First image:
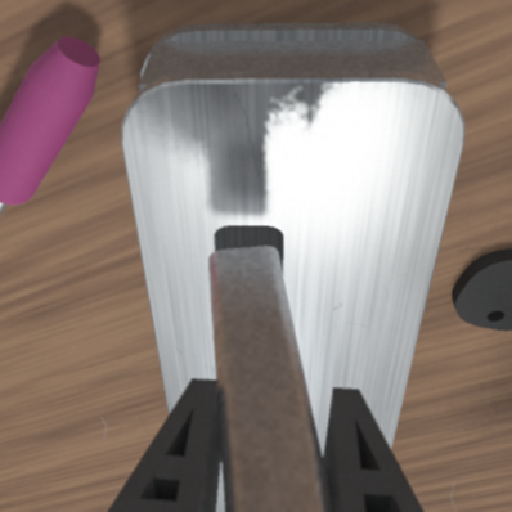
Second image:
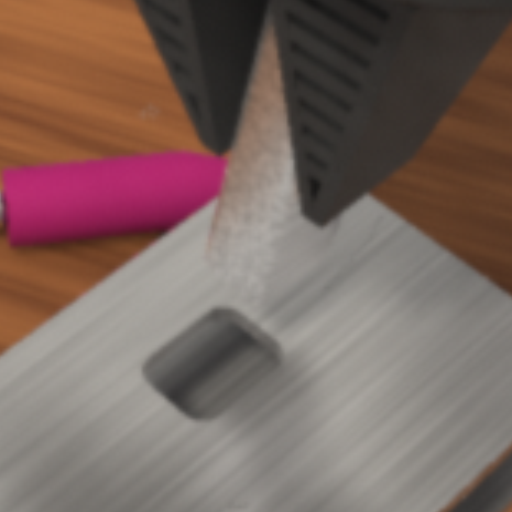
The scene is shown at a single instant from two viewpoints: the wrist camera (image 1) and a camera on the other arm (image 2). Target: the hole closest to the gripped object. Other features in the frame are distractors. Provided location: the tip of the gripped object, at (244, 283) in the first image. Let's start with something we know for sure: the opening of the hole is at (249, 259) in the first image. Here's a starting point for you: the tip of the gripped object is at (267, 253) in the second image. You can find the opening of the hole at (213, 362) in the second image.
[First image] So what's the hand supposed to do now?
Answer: Tilt the gripped object's tail end 7° to the left and 2° away from the viewer, pivoting on its tip. Shift the gripped object 1 mm to the right and 9 mm away from the viewer. Then push it straight in.
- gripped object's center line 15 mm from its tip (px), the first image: (256, 374)
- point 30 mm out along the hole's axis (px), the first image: (245, 432)
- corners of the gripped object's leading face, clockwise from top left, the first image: (207, 250), (278, 244), (277, 312), (211, 319)
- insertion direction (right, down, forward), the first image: [0.02, -0.56, 0.83]
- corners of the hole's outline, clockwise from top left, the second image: (132, 370), (224, 299), (293, 354), (202, 429)
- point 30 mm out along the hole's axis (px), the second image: (225, 196)
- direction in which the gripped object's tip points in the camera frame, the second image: [-0.13, 0.66, 0.74]
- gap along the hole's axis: 13 mm
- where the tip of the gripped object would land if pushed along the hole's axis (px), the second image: (260, 321)
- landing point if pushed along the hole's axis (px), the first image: (246, 221)
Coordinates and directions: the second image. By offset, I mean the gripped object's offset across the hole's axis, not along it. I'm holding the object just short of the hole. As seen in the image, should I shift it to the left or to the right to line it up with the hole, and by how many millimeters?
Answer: To the left, 5 mm
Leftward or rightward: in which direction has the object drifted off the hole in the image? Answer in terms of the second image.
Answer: Rightward
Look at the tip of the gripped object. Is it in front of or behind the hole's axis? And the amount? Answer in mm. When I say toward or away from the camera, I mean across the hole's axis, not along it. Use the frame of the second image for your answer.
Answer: 7 mm behind
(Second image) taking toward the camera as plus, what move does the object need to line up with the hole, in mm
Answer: +7 mm
